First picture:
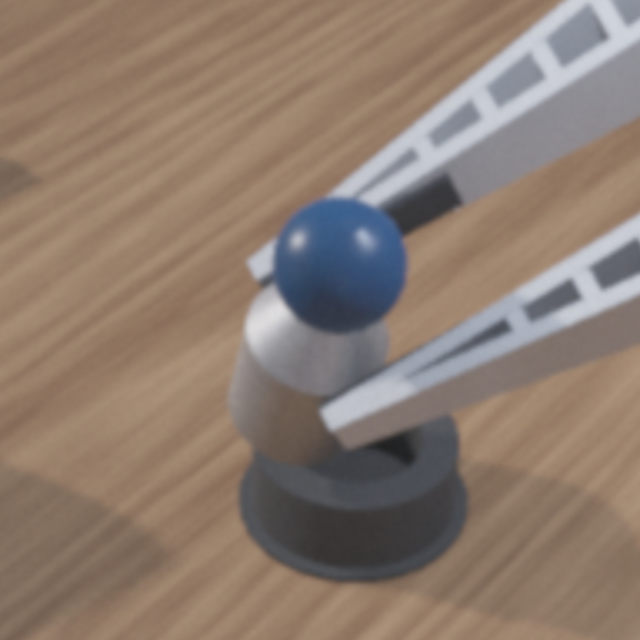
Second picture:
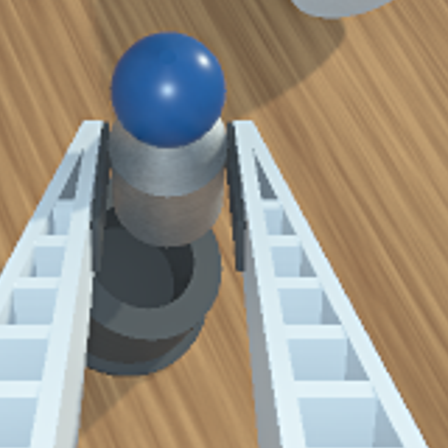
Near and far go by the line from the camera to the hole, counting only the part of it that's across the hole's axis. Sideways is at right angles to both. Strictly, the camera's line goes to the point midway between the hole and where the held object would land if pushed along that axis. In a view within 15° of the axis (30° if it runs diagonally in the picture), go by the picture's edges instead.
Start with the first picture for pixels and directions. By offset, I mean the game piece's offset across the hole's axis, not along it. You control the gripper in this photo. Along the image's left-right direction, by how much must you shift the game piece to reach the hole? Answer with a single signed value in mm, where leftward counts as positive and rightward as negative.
-8.7 mm
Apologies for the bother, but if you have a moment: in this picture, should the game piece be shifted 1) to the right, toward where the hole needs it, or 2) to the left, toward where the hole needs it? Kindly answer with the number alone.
1
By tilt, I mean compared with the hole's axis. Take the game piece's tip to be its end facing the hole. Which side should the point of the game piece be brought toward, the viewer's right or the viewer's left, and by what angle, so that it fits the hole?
The viewer's right, 9°
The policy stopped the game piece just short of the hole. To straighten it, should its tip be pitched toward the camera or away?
Its tip should be pitched toward the camera.
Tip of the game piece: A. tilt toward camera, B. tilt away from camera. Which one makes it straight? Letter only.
A
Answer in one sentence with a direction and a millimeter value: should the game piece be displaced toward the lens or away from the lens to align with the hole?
It should be displaced 1.4 mm away from the lens.
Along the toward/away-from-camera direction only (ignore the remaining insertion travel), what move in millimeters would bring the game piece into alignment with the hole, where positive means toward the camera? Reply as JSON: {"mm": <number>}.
{"mm": -1.4}
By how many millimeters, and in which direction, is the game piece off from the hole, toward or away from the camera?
1.4 mm toward the camera
